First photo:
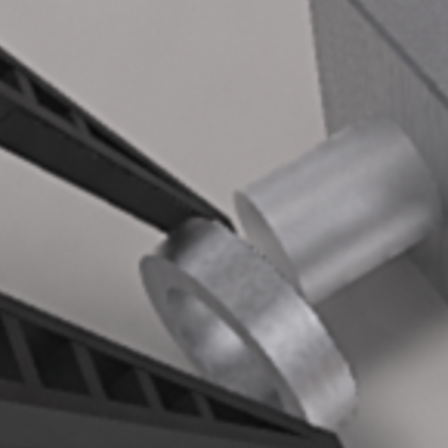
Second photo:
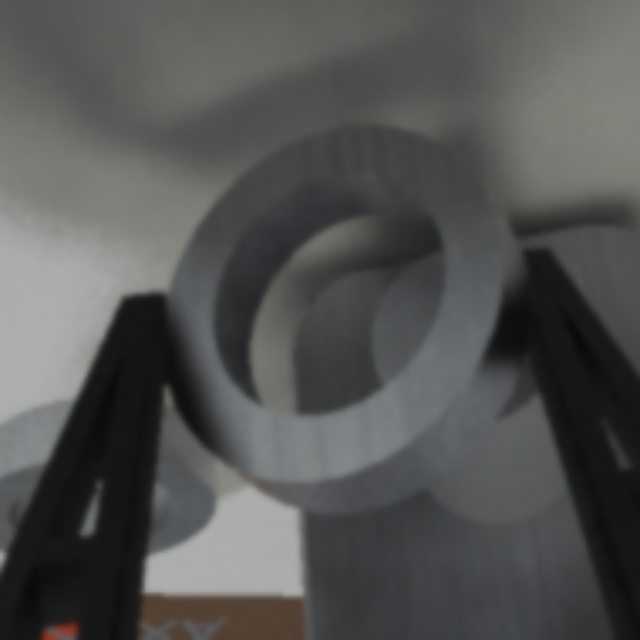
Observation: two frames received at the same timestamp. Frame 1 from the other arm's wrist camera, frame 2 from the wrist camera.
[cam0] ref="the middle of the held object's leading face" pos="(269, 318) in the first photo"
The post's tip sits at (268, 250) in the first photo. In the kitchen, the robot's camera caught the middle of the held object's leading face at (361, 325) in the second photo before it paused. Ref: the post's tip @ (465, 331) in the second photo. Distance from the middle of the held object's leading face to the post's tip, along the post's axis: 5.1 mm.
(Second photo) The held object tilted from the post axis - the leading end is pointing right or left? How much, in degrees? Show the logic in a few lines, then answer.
Leading end at (361, 325)
10 mm back along its center line: (313, 273)
If it were straight, that would be at (336, 265)
The difference has a component of 24.8 px left
At about 12.42 px/mm, that's 24.8 / 12.42 = 2.0 mm
Its back end leans asin(2.0 / 10) = 12° that way, so its leading end points right
Final answer: right, 12°
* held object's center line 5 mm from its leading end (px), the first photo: (239, 345)
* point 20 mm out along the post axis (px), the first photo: (129, 333)
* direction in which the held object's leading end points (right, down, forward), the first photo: [0.68, -0.63, 0.37]
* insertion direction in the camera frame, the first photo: [0.81, -0.51, 0.28]
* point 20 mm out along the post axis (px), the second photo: (427, 207)
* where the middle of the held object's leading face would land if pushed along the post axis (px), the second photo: (372, 354)
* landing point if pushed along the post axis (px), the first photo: (305, 297)
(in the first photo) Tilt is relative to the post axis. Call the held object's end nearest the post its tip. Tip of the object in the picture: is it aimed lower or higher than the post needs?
higher
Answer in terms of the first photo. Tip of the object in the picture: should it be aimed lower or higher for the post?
lower
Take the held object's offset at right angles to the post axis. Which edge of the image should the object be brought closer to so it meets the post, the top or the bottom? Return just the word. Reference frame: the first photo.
top
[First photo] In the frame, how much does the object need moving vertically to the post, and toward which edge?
7.1 mm, toward the top edge
